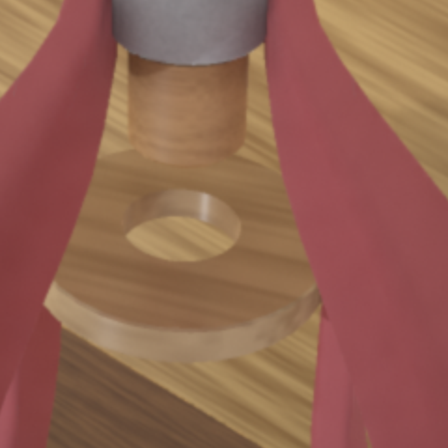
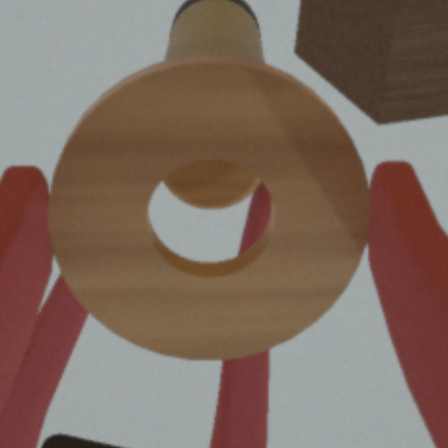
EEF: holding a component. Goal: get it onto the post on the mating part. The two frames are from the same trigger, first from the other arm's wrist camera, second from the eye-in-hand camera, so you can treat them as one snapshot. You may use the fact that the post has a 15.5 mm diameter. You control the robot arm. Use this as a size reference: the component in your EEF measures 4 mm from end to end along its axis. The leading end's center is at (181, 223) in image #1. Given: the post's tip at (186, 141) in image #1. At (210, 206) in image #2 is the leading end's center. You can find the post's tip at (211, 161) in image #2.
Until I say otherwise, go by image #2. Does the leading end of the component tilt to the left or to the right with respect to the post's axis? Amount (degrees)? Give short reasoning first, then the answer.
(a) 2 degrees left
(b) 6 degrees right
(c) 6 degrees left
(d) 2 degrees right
Leading end at (210, 206)
10 mm back along its center line: (212, 237)
If it were straight, that would be at (209, 237)
The difference has a component of 3.5 px to the right
At about 8.42 px/mm, that's 3.5 / 8.42 = 0.4 mm
Its back end leans asin(0.4 / 10) = 2° that way, so its leading end points to the left
Answer: a
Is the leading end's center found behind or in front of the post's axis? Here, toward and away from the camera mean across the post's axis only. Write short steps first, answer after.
Image #2: leading end at (210, 206), post at (211, 161)
Image #1: leading end at (181, 223), post at (186, 141)
Let g be the gap along the axis, d the offset away from image #2's camera, and s the offset to the right in image #2
s ≈ 0.0 mm
In image #2 it looks 5.8 mm out along the axis: 0.33 g + 0.94 d = 5.8
In image #1 it looks 10.7 mm out along the axis: 0.87 g + 0.48 d - 0.11 s = 10.7
Solving: g = 11.0 mm, d = 2.3 mm
Answer: Behind
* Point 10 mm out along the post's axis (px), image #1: (185, 206)
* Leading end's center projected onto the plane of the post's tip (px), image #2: (211, 176)
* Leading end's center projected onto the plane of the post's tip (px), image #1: (182, 149)
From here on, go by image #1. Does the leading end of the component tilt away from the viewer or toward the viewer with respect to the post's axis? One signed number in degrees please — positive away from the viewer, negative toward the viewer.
-1
